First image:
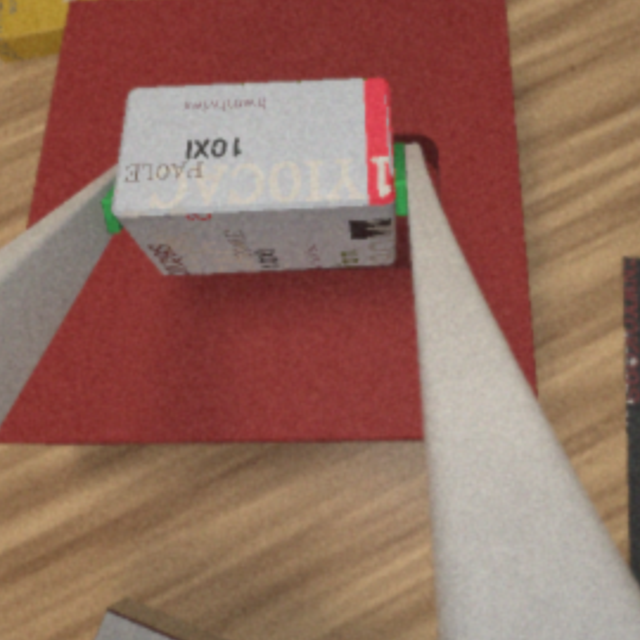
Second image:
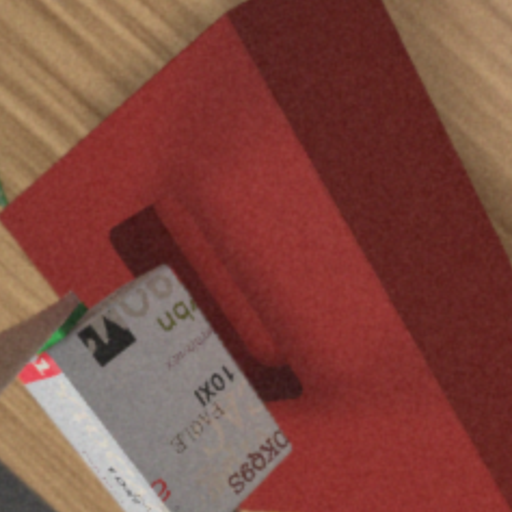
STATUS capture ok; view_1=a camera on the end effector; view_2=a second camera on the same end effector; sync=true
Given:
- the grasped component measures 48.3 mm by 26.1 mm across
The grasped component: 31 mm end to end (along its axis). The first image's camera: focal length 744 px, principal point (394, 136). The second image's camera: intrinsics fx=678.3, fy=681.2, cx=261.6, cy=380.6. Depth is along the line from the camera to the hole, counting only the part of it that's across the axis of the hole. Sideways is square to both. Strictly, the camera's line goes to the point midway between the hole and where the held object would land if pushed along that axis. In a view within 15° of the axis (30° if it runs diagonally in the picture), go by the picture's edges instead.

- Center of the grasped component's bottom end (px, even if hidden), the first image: (279, 212)
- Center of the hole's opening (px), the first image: (321, 200)
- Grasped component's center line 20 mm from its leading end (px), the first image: (265, 170)
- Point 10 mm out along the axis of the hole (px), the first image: (316, 186)
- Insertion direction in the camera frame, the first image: [0.03, 0.39, 0.92]
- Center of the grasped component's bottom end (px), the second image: (206, 365)
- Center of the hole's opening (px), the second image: (204, 313)
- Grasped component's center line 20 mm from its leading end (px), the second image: (141, 421)
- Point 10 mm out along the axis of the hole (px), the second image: (177, 338)
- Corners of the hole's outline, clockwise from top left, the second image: (102, 233), (174, 190), (310, 396), (227, 407)
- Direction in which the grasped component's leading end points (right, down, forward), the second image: [0.65, -0.60, 0.47]
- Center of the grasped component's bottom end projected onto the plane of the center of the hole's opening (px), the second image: (237, 333)
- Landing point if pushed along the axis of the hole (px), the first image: (288, 228)

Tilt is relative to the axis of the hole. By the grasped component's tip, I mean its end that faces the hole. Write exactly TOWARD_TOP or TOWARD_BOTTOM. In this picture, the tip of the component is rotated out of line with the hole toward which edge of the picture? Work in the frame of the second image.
TOWARD_BOTTOM

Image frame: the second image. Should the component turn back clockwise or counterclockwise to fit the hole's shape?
clockwise

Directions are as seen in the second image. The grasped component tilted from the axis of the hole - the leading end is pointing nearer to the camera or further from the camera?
Nearer

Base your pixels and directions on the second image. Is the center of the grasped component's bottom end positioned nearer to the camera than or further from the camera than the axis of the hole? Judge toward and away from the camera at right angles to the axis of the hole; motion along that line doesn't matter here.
Nearer

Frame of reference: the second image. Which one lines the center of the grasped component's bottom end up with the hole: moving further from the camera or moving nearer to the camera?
Further
